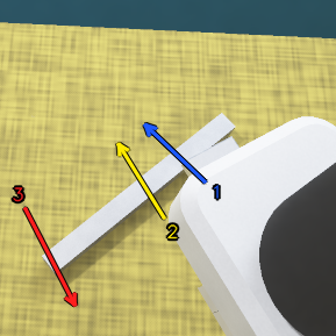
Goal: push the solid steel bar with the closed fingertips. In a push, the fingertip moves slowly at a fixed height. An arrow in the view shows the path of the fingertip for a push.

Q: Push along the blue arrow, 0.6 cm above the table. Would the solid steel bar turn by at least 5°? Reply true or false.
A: true
